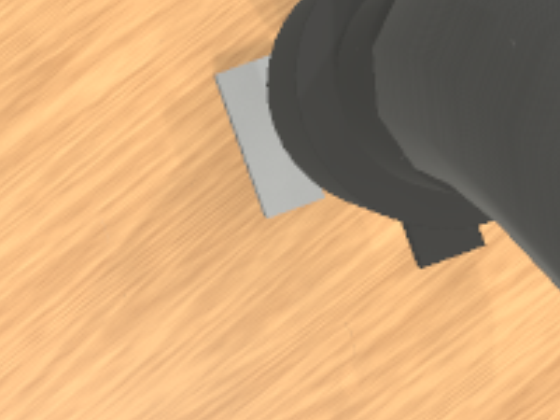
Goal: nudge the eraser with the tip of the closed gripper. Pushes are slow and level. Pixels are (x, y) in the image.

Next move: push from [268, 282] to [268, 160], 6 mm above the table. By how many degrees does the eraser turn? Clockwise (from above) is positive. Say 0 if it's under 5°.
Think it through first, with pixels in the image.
In the image, it goes mostly up.
The center of mass is at [268, 135].
The push's line passes through the center of mass.
Pushing up, through the center of mass, slides it with almost no turn.
Answer: 0
